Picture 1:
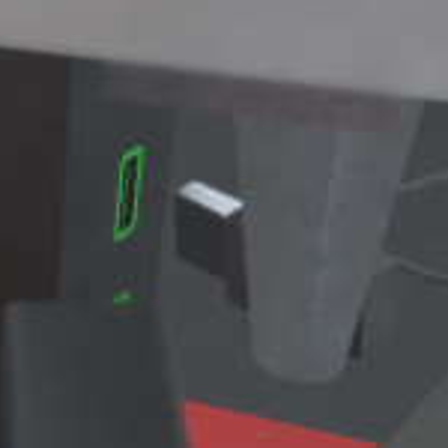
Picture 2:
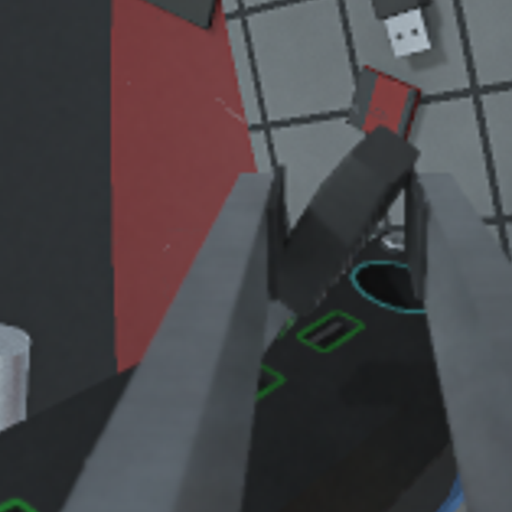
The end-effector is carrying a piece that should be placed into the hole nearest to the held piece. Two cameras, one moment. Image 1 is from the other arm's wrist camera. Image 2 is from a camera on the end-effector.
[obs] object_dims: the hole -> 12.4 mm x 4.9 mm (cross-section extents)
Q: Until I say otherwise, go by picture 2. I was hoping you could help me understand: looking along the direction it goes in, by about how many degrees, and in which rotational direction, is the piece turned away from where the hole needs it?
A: 12° counterclockwise
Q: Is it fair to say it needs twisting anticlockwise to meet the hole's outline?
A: No
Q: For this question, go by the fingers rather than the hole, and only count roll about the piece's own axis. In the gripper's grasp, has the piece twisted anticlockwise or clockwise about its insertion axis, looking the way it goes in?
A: Clockwise
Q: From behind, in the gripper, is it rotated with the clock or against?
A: with
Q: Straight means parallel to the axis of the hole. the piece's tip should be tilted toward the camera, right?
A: yes
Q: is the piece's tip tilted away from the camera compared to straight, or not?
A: yes
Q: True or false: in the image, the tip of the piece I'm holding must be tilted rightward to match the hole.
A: True
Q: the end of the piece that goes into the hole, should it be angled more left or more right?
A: right
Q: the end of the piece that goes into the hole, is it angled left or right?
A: left
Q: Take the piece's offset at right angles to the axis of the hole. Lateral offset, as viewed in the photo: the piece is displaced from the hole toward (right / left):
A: Right
